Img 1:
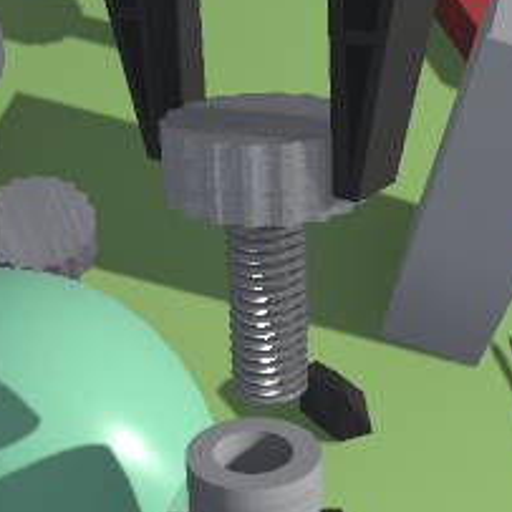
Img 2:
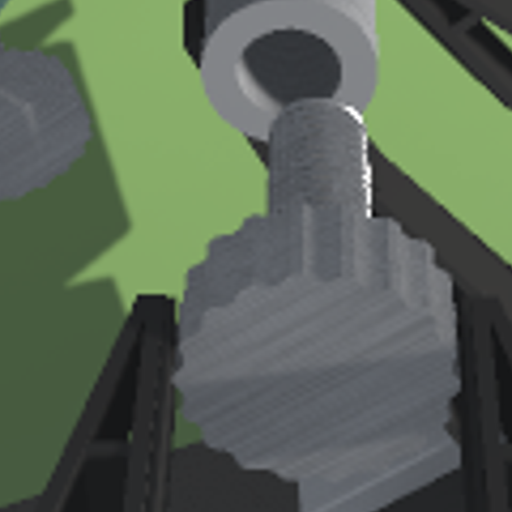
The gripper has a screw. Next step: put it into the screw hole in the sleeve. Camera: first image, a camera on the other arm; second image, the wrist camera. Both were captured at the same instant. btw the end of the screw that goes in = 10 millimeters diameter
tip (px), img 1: (270, 386)
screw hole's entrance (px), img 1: (253, 451)
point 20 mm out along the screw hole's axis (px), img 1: (249, 317)
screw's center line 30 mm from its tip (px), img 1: (264, 160)
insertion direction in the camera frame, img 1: [0.04, 0.90, 0.44]
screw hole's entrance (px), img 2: (289, 72)
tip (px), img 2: (318, 135)
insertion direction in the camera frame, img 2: [0.04, -0.51, 0.86]
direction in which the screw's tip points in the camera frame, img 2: [0.04, -0.51, 0.86]
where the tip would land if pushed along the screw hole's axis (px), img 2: (318, 72)
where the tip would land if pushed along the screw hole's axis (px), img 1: (271, 458)

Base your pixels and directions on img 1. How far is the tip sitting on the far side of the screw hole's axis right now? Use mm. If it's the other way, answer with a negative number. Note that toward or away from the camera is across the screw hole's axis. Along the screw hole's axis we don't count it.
-1.9

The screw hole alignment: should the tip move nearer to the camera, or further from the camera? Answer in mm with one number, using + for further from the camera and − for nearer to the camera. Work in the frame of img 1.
1.9

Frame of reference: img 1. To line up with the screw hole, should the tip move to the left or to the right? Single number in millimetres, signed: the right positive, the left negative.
-2.4

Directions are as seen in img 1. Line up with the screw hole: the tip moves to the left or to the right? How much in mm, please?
left, 2.4 mm

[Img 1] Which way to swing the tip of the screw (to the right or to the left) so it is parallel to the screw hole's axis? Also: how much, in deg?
0°
